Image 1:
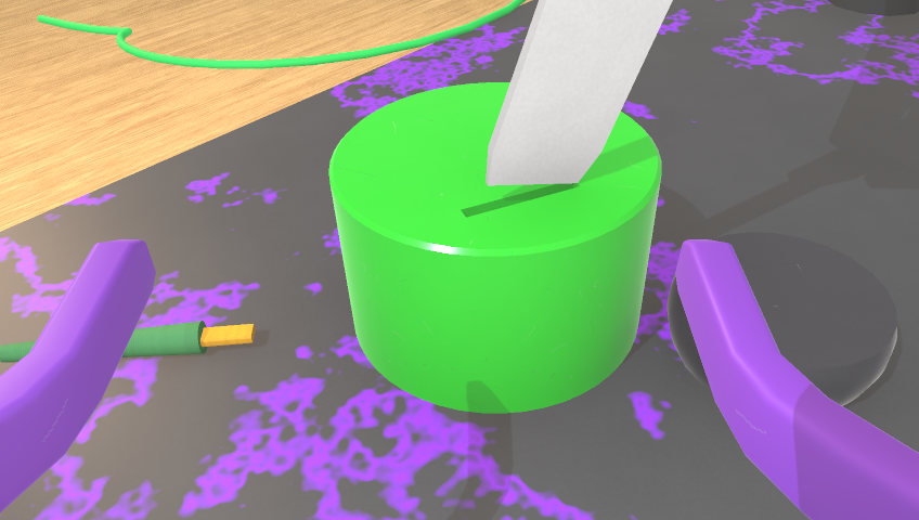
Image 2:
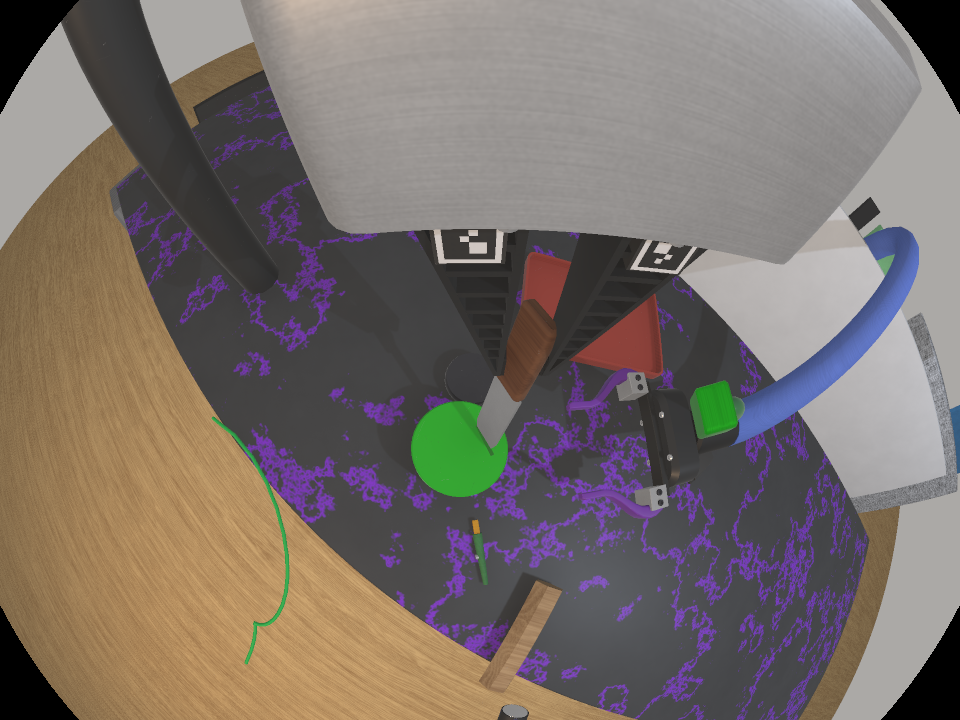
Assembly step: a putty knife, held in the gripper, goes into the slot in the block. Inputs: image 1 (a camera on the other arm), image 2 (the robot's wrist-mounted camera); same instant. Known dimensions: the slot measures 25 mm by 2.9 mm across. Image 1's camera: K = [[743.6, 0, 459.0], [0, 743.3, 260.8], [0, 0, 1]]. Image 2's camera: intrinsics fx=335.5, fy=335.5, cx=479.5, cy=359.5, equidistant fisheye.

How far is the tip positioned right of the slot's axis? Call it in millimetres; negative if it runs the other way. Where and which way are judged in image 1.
2.2
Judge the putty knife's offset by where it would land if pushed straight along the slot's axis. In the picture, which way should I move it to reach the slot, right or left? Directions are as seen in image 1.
left
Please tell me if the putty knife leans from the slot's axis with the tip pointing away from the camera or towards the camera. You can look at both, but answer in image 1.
away
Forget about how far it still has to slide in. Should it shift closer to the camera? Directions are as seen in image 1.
Yes
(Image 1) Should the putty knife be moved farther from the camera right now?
No
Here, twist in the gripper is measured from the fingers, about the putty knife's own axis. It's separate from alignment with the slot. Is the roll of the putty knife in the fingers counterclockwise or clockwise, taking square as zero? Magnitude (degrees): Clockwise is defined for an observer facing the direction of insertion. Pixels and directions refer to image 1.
30 degrees counterclockwise
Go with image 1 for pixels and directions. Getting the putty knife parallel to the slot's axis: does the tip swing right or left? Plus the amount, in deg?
17 degrees right
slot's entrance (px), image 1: (521, 197)
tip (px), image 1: (532, 182)
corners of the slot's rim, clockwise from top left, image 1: (460, 209), (573, 179), (580, 186), (466, 217)
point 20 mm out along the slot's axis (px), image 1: (523, 105)
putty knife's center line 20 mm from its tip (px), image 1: (569, 94)
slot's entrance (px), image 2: (484, 440)
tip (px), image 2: (484, 436)
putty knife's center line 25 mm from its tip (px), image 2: (492, 420)
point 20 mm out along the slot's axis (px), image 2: (490, 436)
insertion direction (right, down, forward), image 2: [-0.17, 0.36, 0.92]
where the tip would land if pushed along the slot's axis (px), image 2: (483, 437)
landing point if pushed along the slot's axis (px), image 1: (532, 195)
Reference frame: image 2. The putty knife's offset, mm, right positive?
-0.9 mm
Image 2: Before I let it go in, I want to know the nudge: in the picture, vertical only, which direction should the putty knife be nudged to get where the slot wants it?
Down
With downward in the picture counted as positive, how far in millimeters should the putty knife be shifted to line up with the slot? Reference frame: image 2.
+2.2 mm
